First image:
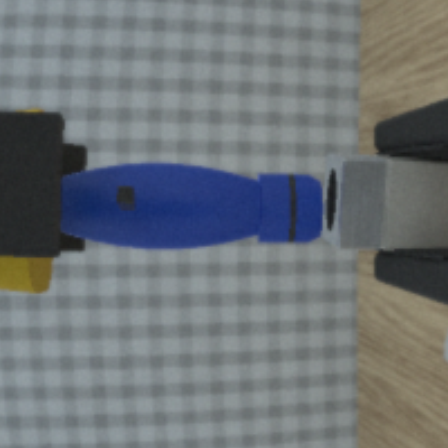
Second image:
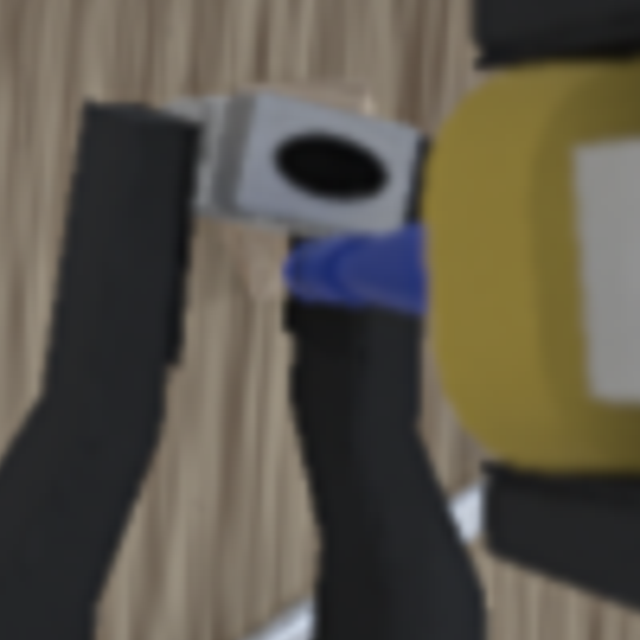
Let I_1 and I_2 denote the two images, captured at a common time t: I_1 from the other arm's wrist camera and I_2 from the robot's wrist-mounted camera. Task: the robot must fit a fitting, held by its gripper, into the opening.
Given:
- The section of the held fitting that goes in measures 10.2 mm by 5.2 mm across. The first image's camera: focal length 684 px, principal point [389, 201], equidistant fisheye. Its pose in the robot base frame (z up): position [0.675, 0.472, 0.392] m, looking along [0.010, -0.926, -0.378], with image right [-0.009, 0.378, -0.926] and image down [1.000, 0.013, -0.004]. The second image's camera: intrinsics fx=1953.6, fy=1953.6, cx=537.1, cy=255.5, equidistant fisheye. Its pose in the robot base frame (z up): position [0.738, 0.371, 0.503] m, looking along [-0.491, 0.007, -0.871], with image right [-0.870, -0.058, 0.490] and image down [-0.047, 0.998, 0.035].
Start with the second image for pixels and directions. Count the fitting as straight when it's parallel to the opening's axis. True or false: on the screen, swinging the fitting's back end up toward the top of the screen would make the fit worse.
True

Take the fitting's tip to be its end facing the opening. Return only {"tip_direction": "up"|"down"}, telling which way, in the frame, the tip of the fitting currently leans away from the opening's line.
{"tip_direction": "down"}

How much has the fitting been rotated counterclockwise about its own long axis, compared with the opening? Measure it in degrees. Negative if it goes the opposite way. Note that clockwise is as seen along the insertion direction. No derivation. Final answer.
15

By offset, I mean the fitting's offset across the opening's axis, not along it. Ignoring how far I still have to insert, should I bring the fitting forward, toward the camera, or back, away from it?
I should bring it back.

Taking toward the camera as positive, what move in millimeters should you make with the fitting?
-1.4 mm
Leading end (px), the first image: [319, 208]
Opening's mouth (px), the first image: [331, 200]
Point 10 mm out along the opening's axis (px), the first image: [270, 198]
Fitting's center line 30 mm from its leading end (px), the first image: [114, 205]
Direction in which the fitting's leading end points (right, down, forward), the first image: [0.94, 0.02, 0.33]
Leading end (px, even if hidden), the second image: [332, 268]
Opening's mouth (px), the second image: [331, 167]
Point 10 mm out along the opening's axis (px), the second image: [386, 167]
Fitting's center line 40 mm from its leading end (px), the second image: [610, 262]
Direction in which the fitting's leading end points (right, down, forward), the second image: [-0.50, 0.01, 0.86]
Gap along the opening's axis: 4.3 mm
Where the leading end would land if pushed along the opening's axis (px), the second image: [310, 266]
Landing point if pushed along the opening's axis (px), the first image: [346, 209]
